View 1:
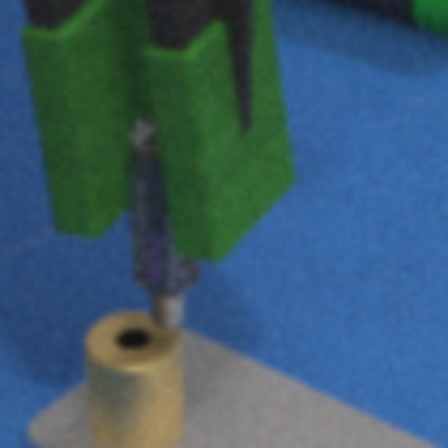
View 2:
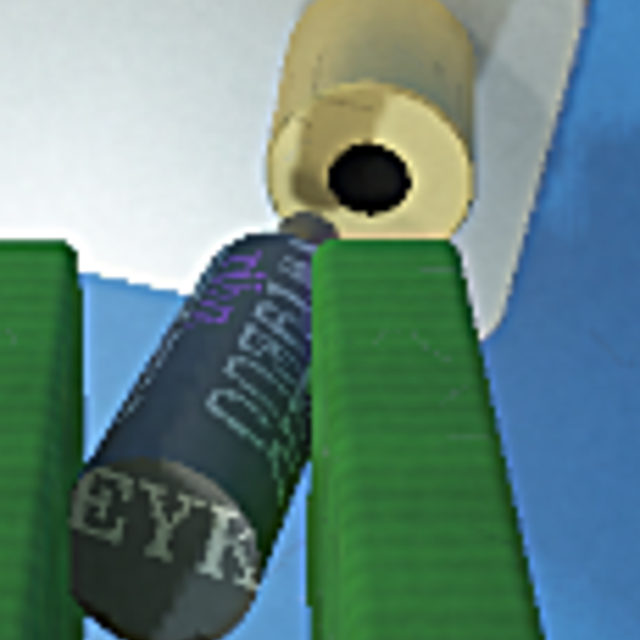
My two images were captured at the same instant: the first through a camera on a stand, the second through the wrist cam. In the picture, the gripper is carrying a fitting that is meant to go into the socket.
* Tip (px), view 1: (166, 317)
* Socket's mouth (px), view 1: (133, 339)
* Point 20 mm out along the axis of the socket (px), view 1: (128, 232)
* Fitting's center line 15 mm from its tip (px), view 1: (166, 250)
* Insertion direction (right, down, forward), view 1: [0.01, 0.85, 0.53]
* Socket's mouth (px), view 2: (369, 179)
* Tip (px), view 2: (308, 245)
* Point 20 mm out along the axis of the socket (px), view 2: (353, 352)
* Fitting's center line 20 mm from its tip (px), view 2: (242, 378)
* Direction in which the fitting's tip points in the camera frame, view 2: [0.24, -0.18, 0.95]
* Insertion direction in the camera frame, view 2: [0.12, -0.34, 0.93]
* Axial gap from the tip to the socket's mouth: 3.1 mm
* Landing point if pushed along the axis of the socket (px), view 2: (311, 221)
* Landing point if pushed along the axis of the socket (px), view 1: (167, 333)
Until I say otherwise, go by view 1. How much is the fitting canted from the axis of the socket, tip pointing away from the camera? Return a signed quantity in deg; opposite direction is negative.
11
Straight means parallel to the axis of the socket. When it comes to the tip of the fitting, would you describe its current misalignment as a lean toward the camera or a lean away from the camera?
Away
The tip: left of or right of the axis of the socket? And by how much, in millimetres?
5.2 mm right
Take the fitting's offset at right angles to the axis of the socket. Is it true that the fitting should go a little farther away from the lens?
No
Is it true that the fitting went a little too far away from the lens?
Yes
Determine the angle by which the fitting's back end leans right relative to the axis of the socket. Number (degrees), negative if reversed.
1
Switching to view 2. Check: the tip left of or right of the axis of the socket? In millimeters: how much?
3.6 mm left
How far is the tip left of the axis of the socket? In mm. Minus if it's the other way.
3.6
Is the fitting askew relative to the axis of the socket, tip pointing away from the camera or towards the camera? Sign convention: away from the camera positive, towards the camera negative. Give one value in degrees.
8
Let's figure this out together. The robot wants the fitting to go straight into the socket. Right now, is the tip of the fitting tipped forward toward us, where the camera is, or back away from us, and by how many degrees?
Back away from us, 8 degrees.
